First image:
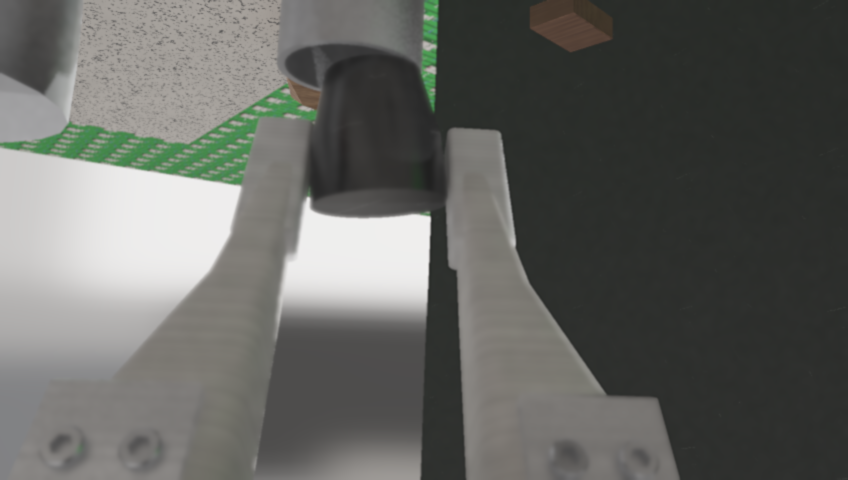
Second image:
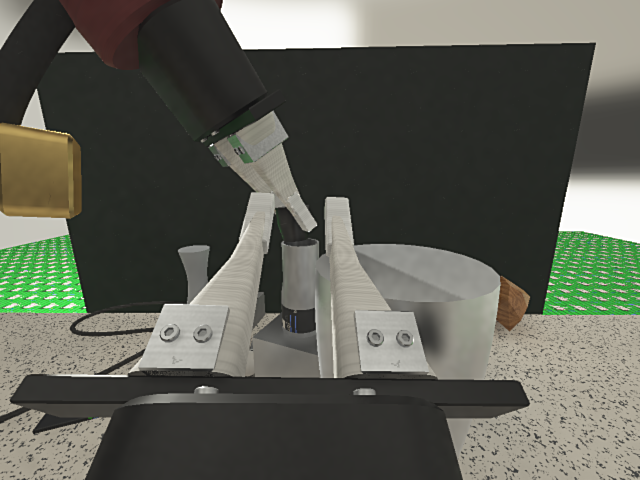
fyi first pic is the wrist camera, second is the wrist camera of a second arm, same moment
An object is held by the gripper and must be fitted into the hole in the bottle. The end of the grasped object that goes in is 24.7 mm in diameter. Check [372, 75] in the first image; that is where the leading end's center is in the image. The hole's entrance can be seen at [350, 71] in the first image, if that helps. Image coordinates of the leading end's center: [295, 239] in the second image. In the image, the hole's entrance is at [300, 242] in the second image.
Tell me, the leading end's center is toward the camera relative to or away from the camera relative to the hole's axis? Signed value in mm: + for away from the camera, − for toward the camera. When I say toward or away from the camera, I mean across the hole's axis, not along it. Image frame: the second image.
3.4
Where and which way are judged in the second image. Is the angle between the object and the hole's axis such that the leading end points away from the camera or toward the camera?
toward
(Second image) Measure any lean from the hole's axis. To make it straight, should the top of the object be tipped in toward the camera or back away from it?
It should be tipped 4.2 degrees in toward the camera.
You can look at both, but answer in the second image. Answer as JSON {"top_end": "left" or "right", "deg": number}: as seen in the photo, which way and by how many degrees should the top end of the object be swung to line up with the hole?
{"top_end": "right", "deg": 4.3}
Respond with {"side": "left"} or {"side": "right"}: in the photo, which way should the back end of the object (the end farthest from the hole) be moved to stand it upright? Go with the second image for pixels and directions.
{"side": "right"}
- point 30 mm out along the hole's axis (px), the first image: [341, 221]
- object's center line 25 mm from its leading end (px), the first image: [379, 200]
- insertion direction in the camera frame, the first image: [0.04, -0.99, 0.14]
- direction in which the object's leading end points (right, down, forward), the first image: [-0.07, -0.98, 0.17]
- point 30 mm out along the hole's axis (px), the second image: [299, 202]
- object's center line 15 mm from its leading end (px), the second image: [293, 220]
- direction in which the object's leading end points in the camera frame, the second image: [0.09, 0.98, 0.16]
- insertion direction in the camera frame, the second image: [0.01, 0.97, 0.23]
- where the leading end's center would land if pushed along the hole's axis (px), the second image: [295, 241]
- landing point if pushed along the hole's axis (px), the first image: [373, 70]
